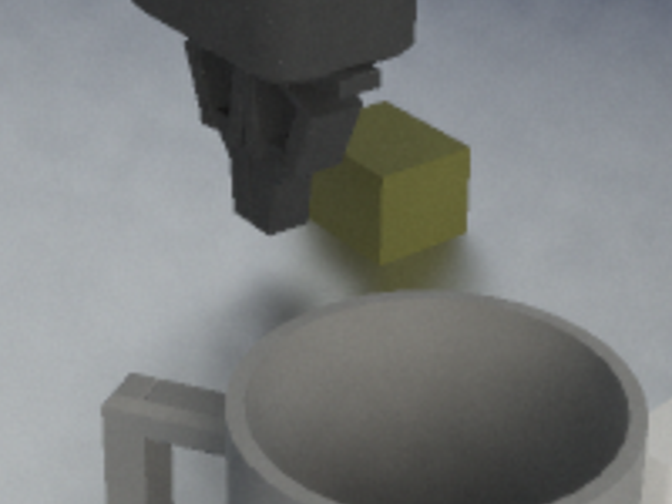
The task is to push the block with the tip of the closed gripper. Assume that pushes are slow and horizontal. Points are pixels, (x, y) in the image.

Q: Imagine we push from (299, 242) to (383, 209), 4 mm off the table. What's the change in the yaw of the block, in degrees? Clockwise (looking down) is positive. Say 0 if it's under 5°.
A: 0
